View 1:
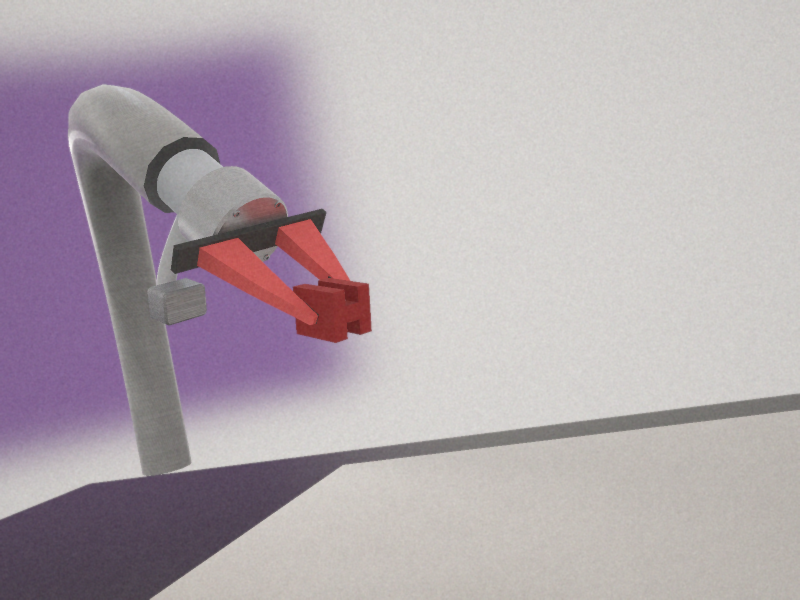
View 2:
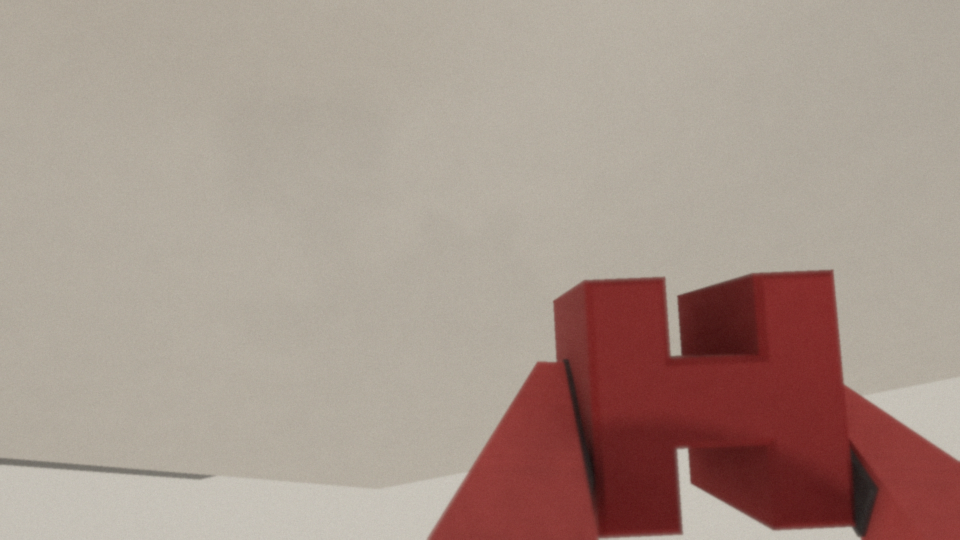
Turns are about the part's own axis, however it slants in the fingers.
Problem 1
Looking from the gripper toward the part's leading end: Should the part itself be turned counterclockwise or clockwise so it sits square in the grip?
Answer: clockwise
